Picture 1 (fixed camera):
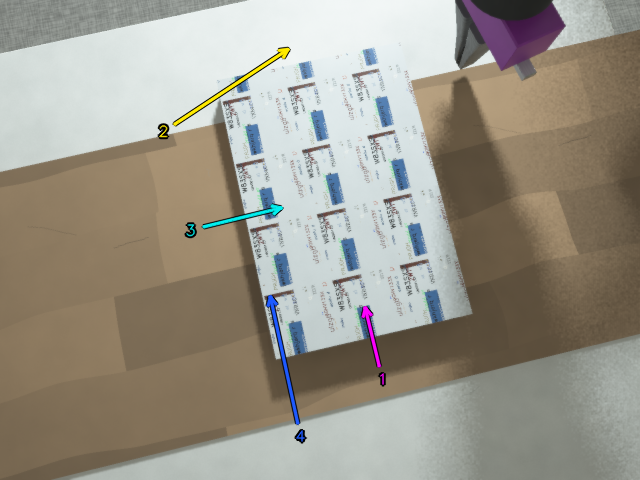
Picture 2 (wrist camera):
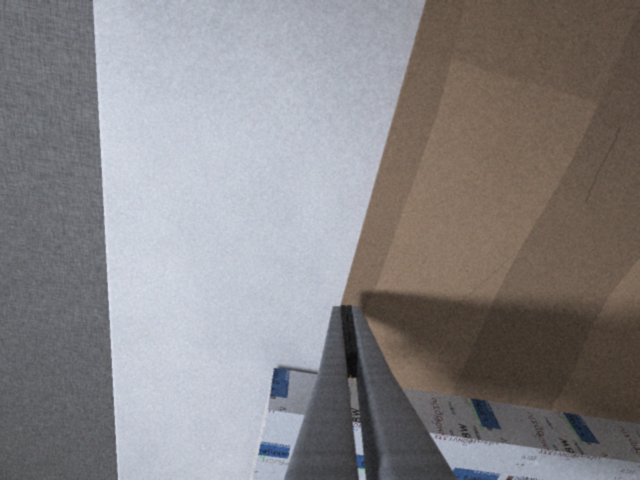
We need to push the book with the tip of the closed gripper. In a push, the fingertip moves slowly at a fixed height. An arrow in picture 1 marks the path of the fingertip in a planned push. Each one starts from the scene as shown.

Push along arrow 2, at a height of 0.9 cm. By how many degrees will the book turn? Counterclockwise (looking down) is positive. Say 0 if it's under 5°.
-24

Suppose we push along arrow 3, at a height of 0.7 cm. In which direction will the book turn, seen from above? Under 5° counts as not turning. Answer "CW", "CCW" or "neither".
neither

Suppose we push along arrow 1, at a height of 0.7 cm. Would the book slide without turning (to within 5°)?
Yes.
